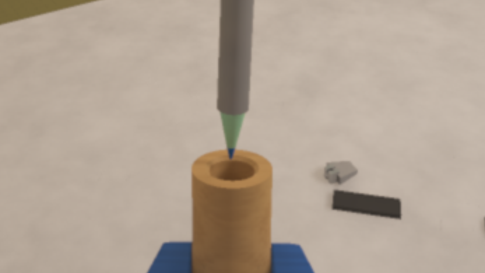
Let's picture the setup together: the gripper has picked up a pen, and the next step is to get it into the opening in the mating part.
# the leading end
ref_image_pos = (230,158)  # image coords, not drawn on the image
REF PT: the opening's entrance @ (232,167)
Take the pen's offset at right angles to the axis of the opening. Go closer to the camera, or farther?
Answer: Closer.
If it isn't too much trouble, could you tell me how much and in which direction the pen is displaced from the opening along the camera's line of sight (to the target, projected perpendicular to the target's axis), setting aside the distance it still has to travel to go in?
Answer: 2 mm away from the camera
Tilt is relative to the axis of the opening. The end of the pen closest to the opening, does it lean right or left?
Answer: It leans left.
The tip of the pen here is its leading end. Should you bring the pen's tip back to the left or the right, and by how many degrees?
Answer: The right, 1.8°
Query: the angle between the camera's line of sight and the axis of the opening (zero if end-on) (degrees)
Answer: 62.4
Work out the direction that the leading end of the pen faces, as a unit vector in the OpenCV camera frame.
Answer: [-0.03, 0.97, 0.26]
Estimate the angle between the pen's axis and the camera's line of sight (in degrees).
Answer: 61.2
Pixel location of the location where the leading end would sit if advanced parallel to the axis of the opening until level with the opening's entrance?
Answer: (230,163)
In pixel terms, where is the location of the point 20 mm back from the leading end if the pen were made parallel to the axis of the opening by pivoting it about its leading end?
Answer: (231,78)
